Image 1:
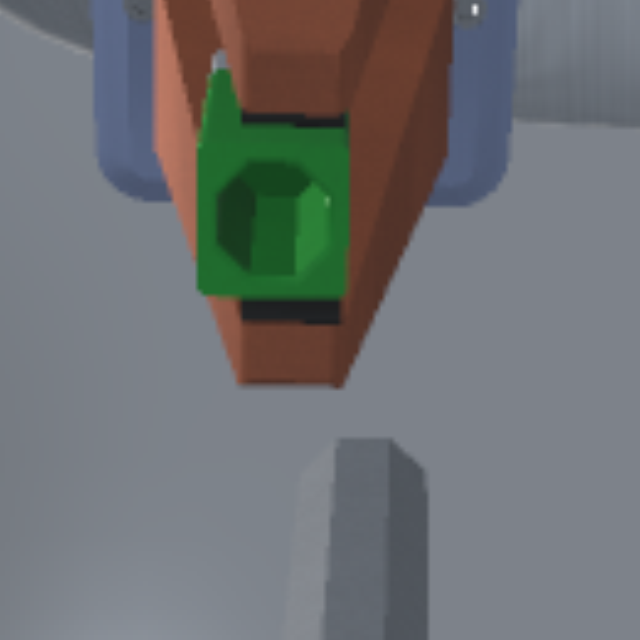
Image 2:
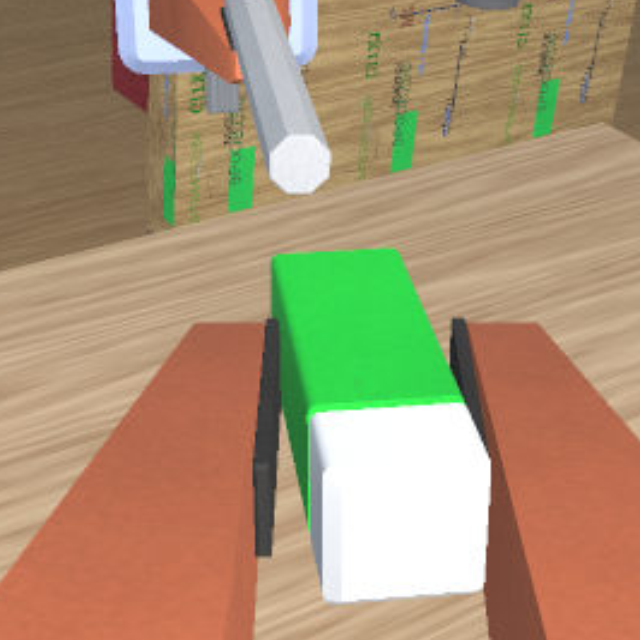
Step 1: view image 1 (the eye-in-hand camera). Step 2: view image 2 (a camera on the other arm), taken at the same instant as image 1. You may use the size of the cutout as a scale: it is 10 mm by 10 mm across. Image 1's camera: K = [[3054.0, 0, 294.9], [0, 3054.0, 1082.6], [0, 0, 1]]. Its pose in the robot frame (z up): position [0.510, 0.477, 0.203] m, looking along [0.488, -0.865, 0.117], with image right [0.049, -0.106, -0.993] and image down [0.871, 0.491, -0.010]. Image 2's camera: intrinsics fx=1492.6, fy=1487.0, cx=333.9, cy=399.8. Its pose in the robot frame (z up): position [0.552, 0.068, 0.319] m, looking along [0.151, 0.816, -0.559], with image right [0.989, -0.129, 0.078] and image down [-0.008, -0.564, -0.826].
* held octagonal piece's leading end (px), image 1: x=363, y=497
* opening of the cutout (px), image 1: x=272, y=221
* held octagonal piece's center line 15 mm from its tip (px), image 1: x=360, y=569
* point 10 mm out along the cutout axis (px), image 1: x=270, y=249
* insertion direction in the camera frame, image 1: [0.01, -0.49, 0.87]
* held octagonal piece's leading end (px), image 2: x=299, y=165
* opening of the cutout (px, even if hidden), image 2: x=335, y=310
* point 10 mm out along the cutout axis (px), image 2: x=323, y=271
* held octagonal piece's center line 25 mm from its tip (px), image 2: x=281, y=108
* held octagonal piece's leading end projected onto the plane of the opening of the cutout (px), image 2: x=369, y=372
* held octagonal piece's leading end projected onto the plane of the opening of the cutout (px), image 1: x=358, y=264
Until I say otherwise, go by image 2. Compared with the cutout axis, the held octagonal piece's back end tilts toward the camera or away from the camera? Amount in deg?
1° toward
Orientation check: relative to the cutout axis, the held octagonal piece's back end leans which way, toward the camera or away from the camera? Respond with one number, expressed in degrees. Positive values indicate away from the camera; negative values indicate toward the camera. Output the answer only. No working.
-1
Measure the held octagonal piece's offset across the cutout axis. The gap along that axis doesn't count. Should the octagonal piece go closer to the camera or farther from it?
Closer
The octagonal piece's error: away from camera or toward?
Away from the camera.
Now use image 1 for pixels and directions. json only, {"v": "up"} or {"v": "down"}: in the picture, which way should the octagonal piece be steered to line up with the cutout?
{"v": "up"}
